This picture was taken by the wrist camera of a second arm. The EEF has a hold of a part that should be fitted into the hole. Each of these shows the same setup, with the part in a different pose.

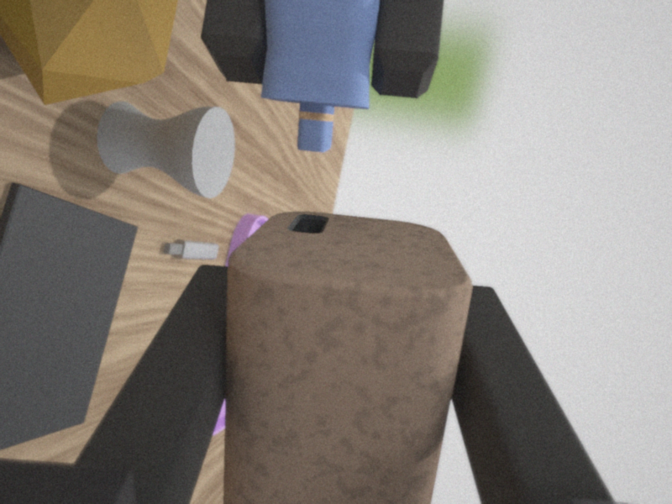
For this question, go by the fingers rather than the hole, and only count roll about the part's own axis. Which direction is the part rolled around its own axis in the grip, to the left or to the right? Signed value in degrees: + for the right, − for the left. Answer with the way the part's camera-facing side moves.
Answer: 0

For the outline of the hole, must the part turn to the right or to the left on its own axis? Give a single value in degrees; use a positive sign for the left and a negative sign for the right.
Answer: 0

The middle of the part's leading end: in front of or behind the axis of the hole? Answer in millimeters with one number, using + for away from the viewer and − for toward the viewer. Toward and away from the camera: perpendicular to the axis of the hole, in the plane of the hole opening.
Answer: 0.0
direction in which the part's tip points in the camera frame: [-0.09, 0.95, 0.29]
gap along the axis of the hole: 11.9 mm

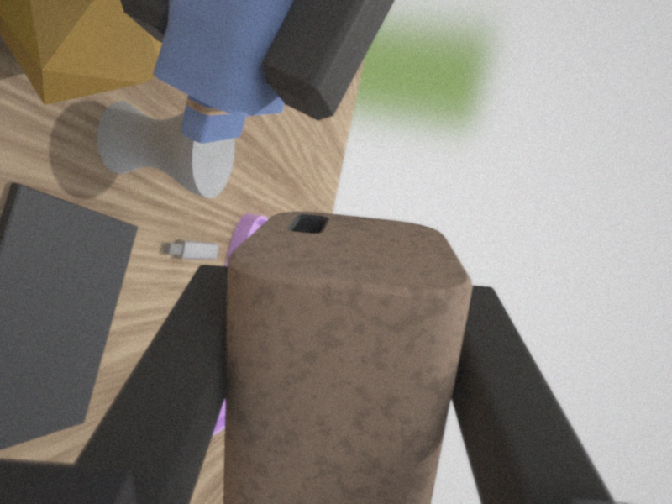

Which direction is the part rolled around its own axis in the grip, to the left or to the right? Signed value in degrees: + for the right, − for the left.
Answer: 0

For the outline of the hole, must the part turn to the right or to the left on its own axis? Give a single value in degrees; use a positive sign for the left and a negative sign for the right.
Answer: -15

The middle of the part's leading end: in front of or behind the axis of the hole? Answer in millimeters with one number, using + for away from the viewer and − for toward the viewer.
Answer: 3.1
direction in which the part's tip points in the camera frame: [-0.36, 0.82, 0.45]
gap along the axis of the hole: 12.6 mm

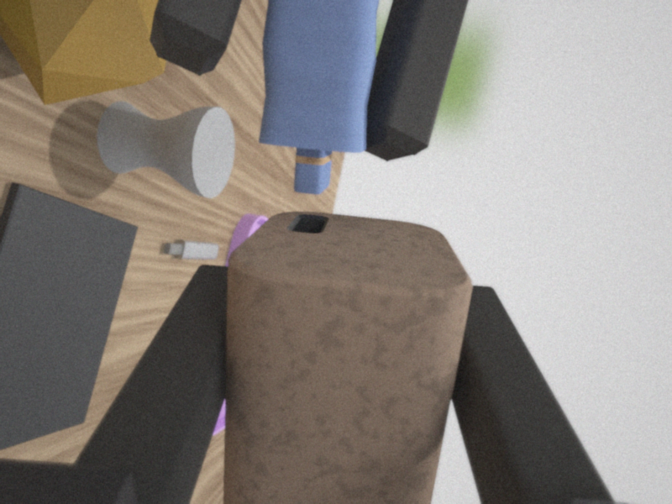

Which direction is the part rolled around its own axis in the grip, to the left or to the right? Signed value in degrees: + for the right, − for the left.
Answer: -28

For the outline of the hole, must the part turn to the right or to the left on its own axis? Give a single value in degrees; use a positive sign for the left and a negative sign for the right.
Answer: -2

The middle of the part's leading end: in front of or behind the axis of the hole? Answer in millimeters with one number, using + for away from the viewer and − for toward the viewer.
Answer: 0.1
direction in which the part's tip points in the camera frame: [-0.09, 0.95, 0.29]
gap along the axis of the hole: 5.7 mm

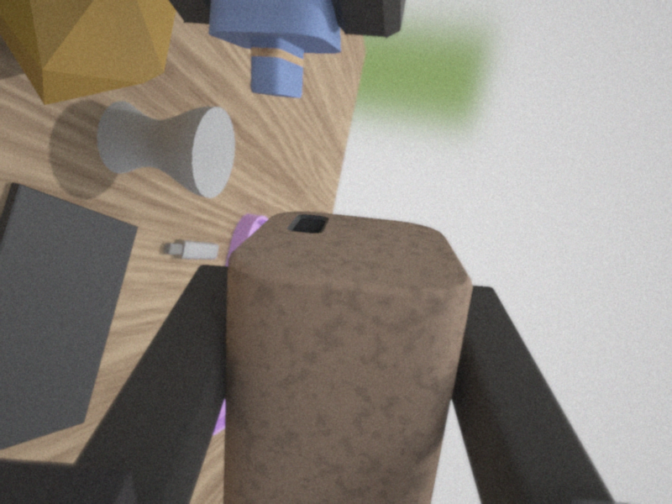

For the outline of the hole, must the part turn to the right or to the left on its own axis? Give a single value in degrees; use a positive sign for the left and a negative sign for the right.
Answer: -8

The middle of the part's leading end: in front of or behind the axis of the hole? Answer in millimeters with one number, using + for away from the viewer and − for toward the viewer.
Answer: -3.9
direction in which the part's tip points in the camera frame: [-0.06, 0.95, 0.29]
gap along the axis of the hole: 19.1 mm

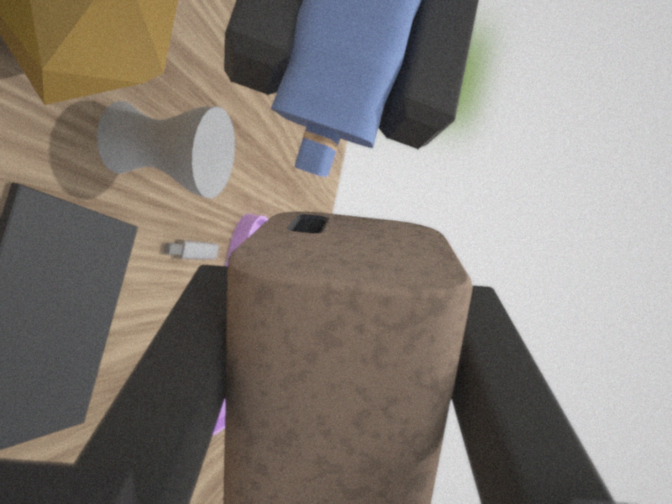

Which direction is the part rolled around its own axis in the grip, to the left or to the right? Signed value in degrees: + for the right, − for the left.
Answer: -14

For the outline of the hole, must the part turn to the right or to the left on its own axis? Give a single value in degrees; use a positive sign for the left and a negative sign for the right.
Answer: -2

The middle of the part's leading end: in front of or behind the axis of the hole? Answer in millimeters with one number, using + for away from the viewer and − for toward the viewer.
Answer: -1.5
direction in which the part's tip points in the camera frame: [-0.32, 0.93, 0.18]
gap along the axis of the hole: 8.4 mm

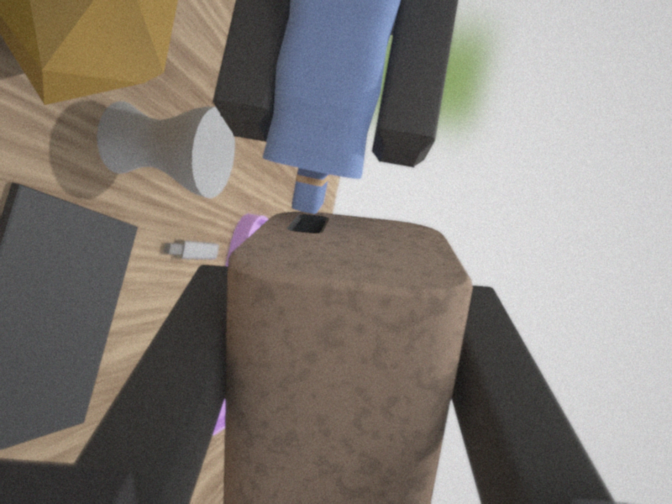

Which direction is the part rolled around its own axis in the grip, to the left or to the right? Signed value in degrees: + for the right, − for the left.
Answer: 0

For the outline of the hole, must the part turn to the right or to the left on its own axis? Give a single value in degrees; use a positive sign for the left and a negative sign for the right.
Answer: 0

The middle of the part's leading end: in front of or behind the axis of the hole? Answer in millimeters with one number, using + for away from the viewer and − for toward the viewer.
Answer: 1.6
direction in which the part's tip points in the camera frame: [-0.20, 0.94, 0.27]
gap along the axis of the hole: 2.5 mm

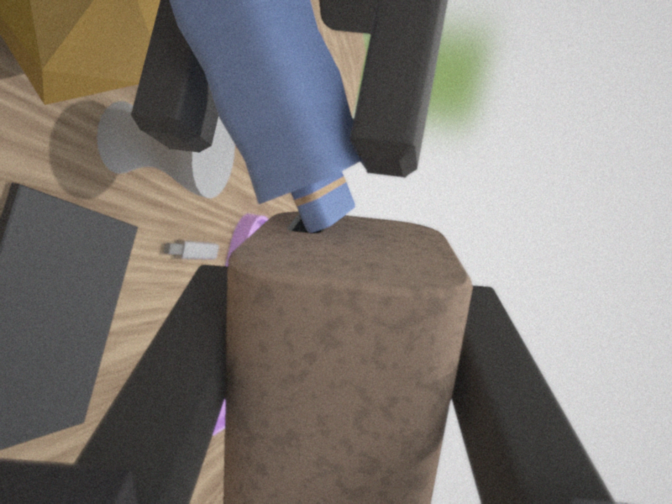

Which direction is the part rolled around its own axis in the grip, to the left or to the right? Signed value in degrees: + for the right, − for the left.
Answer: -9

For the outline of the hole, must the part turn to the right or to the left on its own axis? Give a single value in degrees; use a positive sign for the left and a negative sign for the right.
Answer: -21

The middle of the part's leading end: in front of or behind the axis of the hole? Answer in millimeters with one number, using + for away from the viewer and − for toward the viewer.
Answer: -3.2
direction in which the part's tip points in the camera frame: [0.38, 0.90, 0.20]
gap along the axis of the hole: 1.7 mm

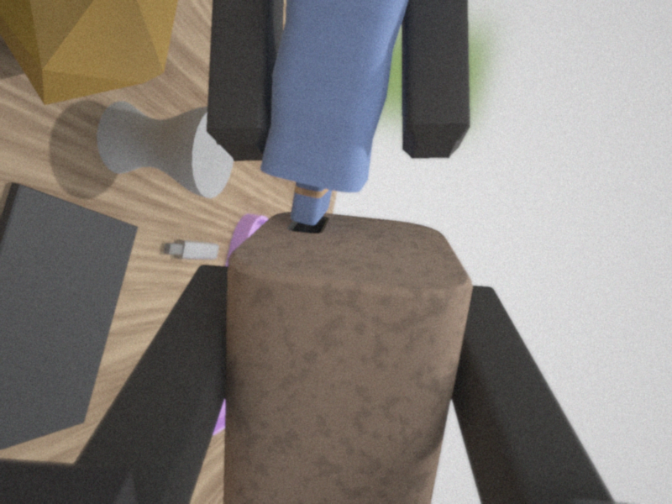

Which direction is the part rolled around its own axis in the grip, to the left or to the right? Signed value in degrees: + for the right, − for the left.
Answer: -6

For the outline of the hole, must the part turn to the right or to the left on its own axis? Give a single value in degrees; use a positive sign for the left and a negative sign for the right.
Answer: -5

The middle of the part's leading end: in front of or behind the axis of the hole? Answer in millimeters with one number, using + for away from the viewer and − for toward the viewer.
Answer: 0.1
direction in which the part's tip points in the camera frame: [-0.19, 0.91, 0.36]
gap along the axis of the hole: 1.5 mm
